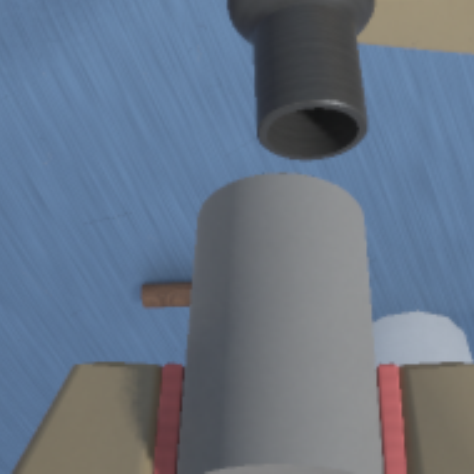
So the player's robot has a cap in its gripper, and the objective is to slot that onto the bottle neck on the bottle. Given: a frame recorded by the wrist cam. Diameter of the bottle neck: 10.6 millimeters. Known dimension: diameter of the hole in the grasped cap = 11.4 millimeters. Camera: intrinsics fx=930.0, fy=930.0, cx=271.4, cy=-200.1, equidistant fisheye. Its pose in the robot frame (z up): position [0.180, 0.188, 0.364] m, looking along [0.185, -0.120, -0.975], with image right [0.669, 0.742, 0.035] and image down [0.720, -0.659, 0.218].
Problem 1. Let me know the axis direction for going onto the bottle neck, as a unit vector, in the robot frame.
[-0.31, 0.27, -0.91]
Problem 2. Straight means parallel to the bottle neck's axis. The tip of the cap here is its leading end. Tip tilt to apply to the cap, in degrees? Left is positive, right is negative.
+2°
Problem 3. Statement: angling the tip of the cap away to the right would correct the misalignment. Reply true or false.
false
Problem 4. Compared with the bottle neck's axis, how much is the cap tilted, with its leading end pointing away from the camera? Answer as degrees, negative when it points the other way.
11
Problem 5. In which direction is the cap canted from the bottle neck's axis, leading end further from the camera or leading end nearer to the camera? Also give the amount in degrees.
11 degrees further
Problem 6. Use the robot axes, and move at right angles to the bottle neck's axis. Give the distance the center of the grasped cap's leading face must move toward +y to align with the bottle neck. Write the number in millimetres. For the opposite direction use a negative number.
1.1
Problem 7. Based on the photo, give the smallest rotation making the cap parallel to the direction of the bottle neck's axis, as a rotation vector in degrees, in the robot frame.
[5, 10, 1]
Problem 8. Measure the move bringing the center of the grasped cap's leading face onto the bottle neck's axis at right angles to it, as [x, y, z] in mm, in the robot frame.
[4.2, 1.1, -1.1]
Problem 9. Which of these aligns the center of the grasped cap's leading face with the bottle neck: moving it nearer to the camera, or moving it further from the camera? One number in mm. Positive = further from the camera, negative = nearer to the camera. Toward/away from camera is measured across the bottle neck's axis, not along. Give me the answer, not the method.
2.9
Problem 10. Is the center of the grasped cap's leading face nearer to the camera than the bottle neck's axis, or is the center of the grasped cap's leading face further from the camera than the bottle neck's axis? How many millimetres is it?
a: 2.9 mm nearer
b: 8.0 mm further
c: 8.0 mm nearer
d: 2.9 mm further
a
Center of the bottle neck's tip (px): [312, 133]
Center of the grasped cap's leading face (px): [280, 223]
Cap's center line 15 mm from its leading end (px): [280, 375]
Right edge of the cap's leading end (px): [363, 219]
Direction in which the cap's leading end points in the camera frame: [0.01, -0.44, 0.90]
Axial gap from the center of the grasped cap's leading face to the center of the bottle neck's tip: 10.9 mm
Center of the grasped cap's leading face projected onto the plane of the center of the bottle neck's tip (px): [274, 119]
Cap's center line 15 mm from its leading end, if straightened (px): [290, 388]
